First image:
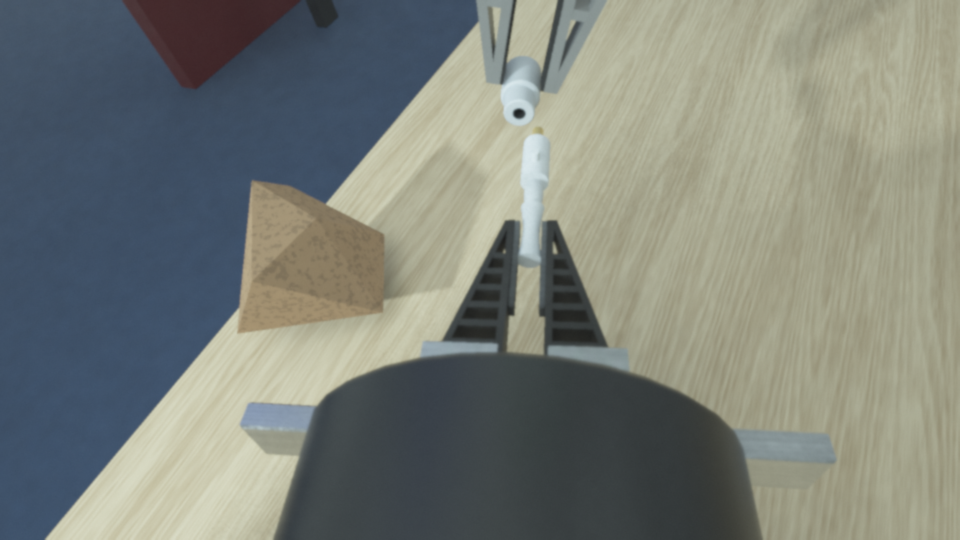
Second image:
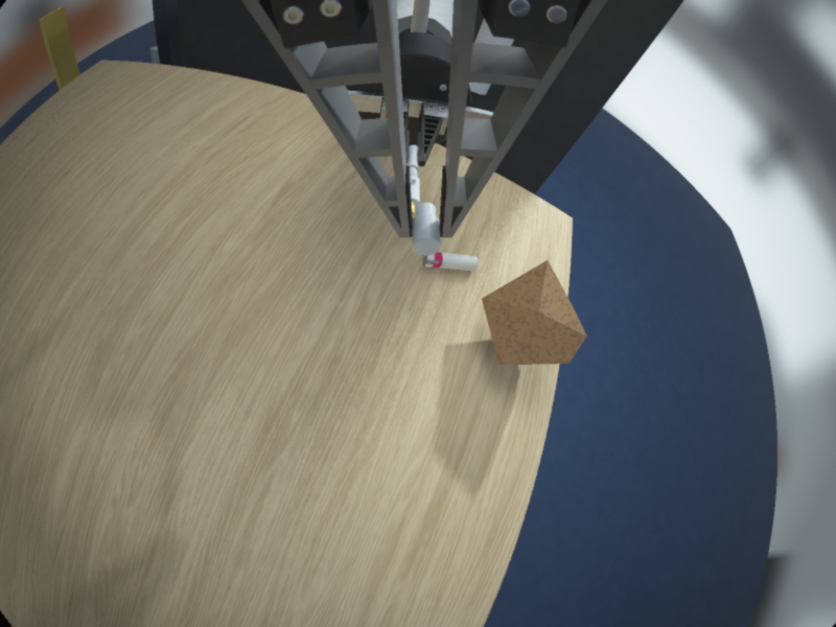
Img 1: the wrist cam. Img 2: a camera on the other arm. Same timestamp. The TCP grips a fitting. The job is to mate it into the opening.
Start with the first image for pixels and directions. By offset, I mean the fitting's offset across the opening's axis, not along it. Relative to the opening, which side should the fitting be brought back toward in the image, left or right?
Left

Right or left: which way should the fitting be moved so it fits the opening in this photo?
left

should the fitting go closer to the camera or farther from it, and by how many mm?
closer to the camera, 5.6 mm
